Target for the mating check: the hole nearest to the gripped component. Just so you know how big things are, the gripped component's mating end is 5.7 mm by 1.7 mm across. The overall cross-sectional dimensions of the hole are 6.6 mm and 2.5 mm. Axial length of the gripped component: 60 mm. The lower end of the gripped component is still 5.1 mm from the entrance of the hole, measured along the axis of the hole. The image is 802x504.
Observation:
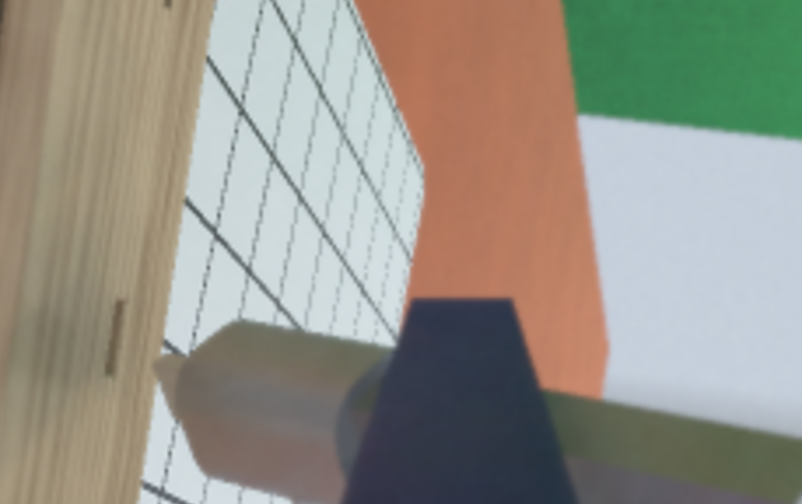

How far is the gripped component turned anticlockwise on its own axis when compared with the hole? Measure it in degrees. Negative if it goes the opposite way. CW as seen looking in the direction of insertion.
41

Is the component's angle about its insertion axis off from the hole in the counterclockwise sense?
Yes.

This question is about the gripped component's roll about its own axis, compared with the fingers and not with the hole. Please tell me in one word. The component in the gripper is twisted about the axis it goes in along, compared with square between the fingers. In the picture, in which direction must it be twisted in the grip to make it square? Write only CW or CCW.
CW

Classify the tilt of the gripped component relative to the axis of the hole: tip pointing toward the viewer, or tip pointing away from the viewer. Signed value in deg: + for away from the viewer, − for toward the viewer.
26

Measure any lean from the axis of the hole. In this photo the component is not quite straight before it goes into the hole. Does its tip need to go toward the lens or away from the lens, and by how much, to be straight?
Toward the lens, 26°

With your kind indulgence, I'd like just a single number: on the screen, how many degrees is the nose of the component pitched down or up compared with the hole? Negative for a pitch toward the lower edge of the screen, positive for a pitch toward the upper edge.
+3°

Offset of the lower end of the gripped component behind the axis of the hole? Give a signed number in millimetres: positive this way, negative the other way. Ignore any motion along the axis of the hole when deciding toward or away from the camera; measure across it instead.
0.1

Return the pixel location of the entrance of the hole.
(116, 336)

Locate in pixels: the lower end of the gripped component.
(167, 385)

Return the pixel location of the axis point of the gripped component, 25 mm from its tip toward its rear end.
(395, 437)

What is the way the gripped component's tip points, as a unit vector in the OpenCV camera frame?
[-0.80, -0.18, 0.57]

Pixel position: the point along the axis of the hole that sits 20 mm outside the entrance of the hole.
(342, 369)

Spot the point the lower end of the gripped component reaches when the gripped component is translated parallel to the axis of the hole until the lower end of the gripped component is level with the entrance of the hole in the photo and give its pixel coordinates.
(111, 377)
